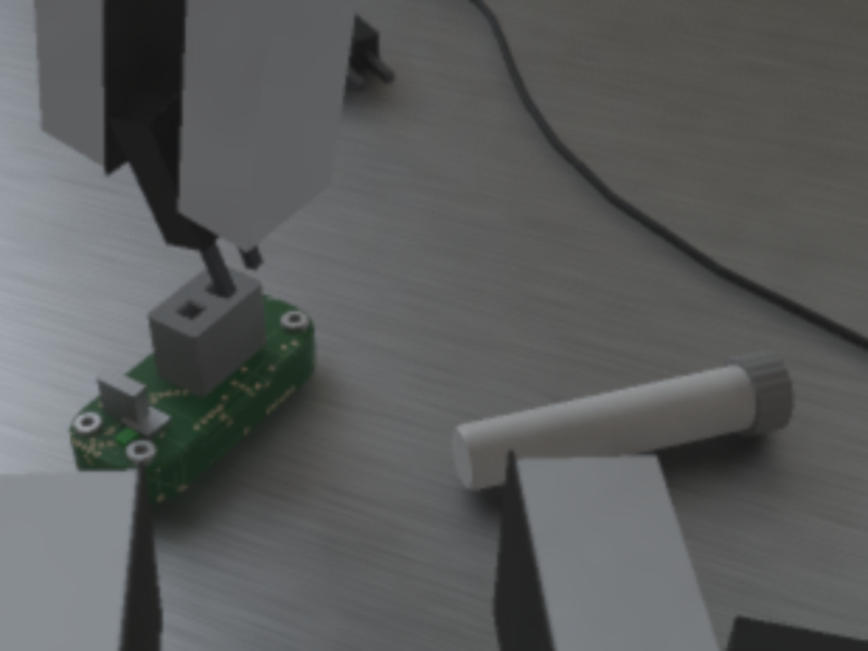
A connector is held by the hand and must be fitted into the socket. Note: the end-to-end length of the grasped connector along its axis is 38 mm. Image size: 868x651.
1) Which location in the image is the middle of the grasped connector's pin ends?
(241, 279)
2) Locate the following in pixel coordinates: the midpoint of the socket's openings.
(205, 298)
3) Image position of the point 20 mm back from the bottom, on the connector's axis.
(201, 185)
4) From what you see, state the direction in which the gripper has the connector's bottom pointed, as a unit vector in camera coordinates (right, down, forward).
[0.31, 0.64, 0.70]
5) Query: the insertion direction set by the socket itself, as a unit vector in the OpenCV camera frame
[0.06, 0.67, 0.74]
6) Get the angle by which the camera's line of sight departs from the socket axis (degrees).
53
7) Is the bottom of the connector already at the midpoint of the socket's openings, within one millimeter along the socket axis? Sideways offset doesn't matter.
no
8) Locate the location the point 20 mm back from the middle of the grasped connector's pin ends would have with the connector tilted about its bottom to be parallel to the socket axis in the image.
(231, 180)
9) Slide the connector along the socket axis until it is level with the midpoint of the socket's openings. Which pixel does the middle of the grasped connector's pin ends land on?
(245, 316)
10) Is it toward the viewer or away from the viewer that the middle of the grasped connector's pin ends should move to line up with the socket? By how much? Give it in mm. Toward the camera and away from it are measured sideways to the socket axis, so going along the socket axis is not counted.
6.7 mm away
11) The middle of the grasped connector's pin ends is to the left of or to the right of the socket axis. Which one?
right
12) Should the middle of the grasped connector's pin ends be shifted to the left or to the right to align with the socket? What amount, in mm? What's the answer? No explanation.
6.9 mm left
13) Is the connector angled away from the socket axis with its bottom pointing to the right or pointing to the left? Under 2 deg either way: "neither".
right
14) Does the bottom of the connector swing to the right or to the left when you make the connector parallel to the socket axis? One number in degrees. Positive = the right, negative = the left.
-15
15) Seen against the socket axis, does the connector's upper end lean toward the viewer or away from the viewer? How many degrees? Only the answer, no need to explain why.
2 deg away
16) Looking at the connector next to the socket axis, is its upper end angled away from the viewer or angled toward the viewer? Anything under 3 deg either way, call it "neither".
neither
